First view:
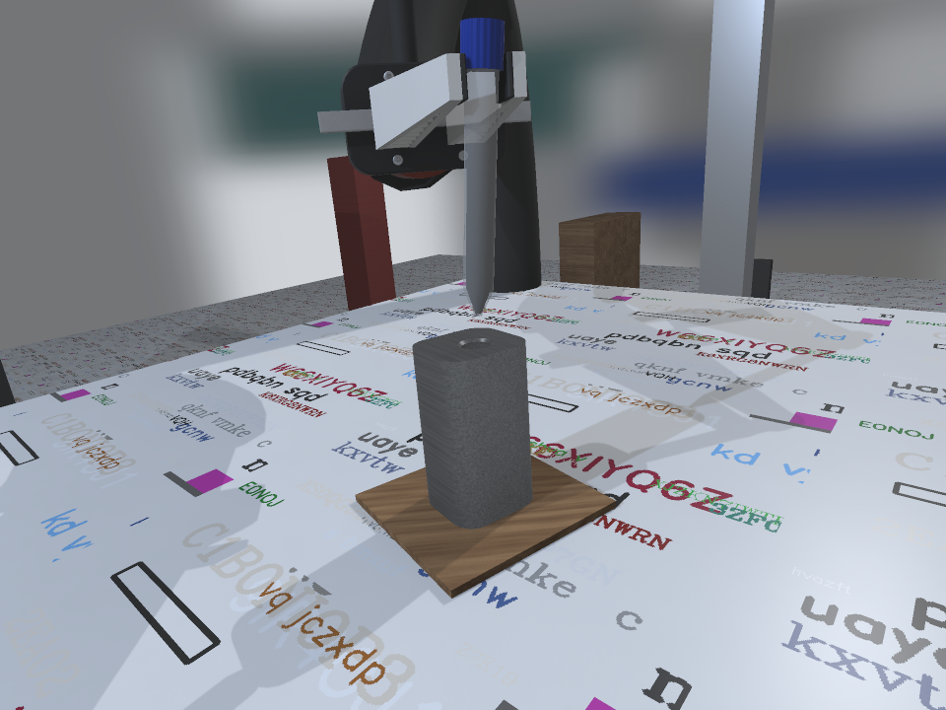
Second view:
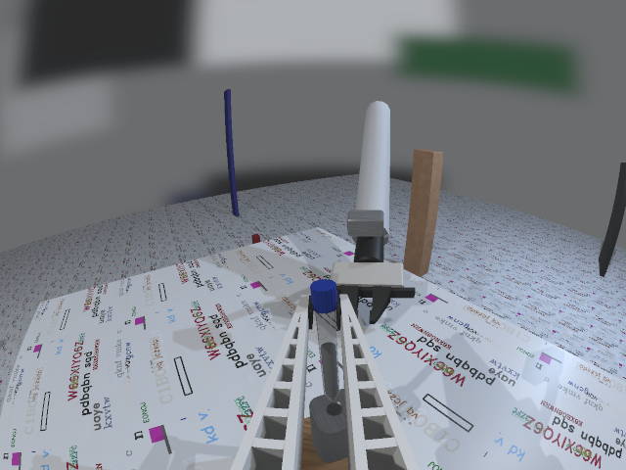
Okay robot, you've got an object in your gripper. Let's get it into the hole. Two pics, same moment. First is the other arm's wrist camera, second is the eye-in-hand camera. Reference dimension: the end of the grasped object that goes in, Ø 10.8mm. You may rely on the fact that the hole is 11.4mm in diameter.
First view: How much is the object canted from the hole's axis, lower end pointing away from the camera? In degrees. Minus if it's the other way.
4

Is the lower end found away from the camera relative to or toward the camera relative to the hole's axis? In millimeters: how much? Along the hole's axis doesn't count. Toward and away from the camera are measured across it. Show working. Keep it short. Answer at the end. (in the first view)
The first view: lower end at [478, 315], hole at [475, 343]
The second view: lower end at [332, 400], hole at [334, 408]
Let g be the gap along the axis, d the offset away from the first view's camera, and s the offset to the right in the first view
s ≈ 1.6 mm
In the first view it looks 10.2 mm out along the axis: 0.96 g + 0.29 d = 10.2
In the second view it looks 6.1 mm out along the axis: 0.51 g - 0.85 d + 0.13 s = 6.1
Solving: g = 10.8 mm, d = -0.5 mm
Final answer: Toward, 0.5 mm

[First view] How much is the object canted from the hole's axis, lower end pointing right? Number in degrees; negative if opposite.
-5
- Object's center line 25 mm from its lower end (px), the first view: [479, 247]
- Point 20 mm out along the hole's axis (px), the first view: [472, 290]
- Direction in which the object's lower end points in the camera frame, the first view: [-0.01, 0.93, 0.38]
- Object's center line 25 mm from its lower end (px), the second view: [330, 377]
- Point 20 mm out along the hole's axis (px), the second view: [334, 393]
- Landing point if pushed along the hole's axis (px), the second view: [332, 407]
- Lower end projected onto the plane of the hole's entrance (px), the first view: [480, 343]

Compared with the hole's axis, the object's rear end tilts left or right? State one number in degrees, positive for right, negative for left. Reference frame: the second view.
-4
